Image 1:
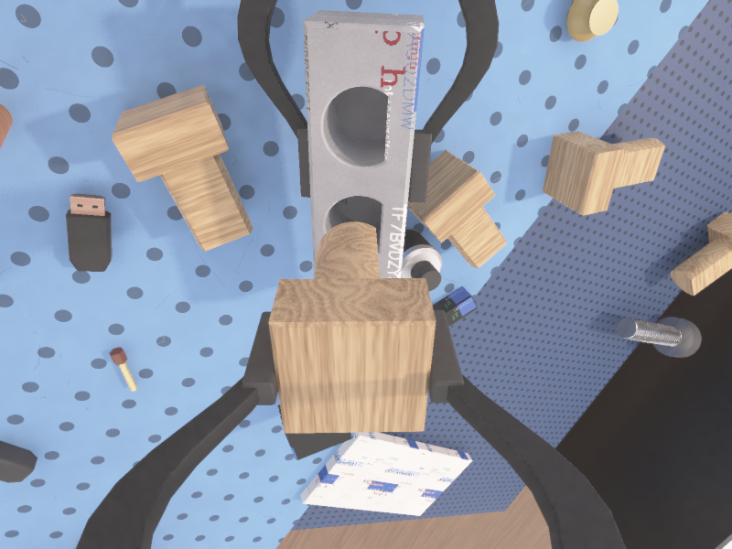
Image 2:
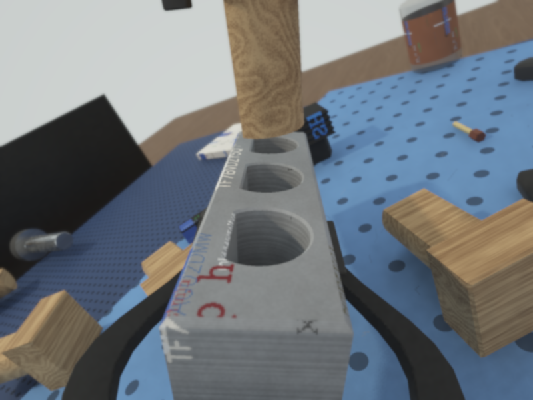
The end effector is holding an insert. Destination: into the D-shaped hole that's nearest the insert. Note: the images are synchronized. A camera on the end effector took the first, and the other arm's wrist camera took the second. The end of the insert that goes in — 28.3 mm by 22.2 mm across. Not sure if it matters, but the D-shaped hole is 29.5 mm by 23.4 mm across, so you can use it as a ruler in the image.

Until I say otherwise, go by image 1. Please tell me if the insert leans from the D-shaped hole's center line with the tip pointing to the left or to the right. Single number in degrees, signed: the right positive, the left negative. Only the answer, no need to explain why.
-5.4
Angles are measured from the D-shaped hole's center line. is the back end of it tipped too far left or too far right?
right
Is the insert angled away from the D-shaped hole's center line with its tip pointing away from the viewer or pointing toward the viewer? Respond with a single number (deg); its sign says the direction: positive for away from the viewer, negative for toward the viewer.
4.1
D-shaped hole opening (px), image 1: [359, 228]
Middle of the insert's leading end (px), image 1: [354, 255]
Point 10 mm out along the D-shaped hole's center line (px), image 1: [357, 241]
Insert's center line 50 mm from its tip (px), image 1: [353, 341]
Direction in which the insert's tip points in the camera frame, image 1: [-0.02, -0.53, 0.84]
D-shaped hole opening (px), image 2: [265, 175]
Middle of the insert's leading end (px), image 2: [266, 125]
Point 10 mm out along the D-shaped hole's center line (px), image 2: [265, 152]
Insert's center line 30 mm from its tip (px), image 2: [256, 36]
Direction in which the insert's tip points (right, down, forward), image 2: [0.10, 0.86, 0.50]
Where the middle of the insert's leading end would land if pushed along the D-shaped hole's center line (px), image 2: [266, 175]
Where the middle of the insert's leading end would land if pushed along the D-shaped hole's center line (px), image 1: [359, 228]
